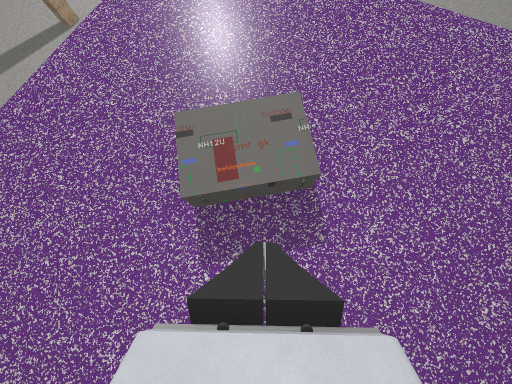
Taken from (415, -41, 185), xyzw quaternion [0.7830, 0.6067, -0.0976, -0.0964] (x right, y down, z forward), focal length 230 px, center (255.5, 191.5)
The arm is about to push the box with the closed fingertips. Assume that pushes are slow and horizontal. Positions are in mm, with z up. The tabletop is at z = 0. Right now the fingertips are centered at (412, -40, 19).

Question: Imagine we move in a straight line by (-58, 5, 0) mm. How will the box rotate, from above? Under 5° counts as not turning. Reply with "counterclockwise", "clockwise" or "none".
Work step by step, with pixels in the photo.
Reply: The push goes from (264, 251) to (251, 174).
In the photo, it goes mostly up.
The center of mass is at (245, 151).
The push's line passes through the center of mass.
Pushing up, through the center of mass, slides it with almost no turn.
Answer: none
